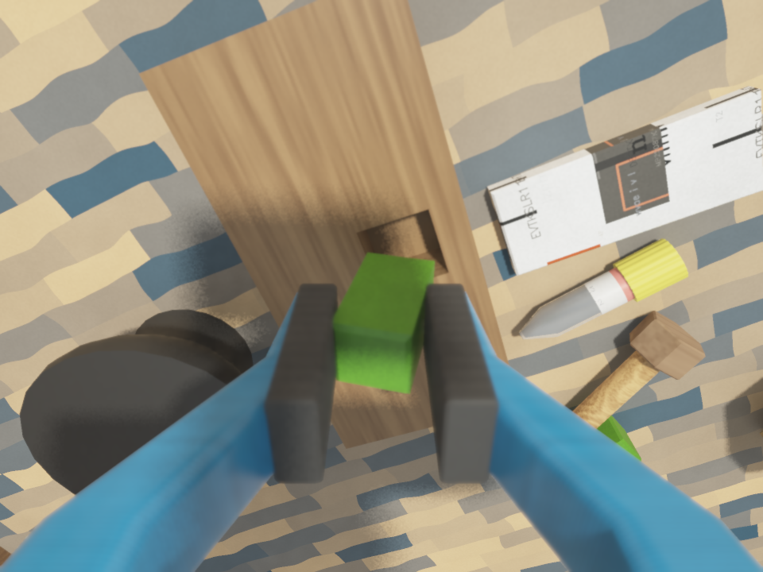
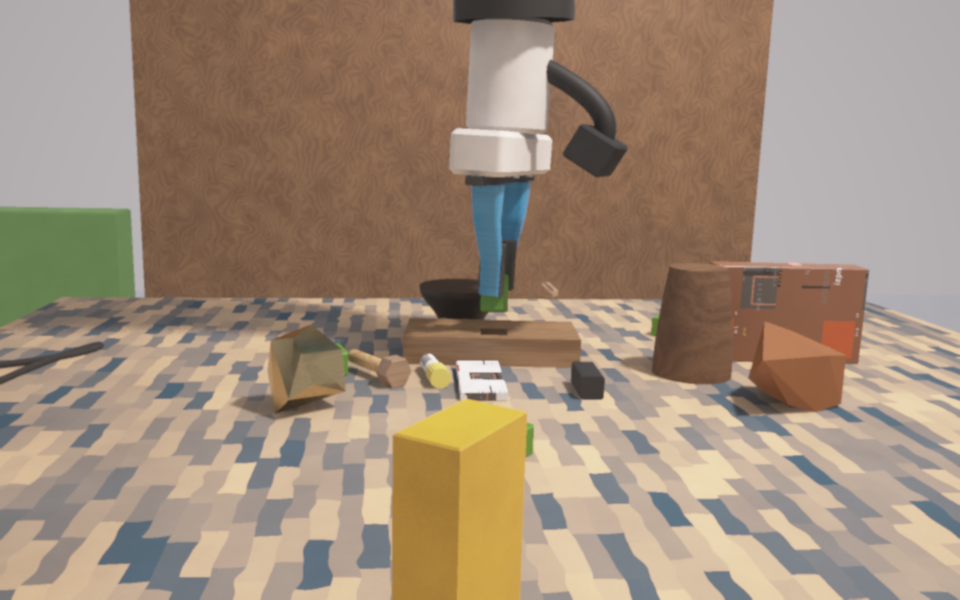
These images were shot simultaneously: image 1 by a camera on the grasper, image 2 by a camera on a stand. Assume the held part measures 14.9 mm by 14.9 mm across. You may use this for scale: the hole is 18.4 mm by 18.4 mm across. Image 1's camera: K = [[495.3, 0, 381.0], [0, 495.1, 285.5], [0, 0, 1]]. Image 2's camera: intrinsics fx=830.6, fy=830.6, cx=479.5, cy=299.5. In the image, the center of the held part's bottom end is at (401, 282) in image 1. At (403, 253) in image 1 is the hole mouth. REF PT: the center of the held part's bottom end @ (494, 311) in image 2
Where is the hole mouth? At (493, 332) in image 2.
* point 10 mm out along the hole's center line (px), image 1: (405, 272)
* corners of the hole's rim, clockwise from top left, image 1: (356, 232), (428, 209), (448, 272), (381, 293)
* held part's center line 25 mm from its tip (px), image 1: (372, 357)
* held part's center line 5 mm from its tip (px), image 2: (494, 304)
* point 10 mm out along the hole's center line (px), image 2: (494, 317)
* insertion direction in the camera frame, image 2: [-0.03, 0.98, 0.19]
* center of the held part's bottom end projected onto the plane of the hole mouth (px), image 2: (493, 331)
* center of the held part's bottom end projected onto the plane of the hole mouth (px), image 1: (398, 254)

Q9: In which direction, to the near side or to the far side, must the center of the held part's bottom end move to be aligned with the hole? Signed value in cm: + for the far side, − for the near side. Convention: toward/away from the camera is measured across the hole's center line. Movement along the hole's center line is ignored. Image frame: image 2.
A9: -0.13

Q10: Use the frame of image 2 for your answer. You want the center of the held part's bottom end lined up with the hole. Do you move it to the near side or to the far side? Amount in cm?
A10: near side, 0.13 cm

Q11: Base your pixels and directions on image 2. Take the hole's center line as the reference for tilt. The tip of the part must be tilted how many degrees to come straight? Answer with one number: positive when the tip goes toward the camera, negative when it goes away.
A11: -16°

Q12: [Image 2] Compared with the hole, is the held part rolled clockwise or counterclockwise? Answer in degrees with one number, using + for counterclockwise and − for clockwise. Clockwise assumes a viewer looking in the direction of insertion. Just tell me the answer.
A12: -19

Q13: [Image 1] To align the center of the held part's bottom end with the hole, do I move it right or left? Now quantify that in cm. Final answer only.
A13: right, 0.13 cm

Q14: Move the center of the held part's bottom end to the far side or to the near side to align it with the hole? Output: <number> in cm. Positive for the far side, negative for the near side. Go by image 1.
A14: -0.03
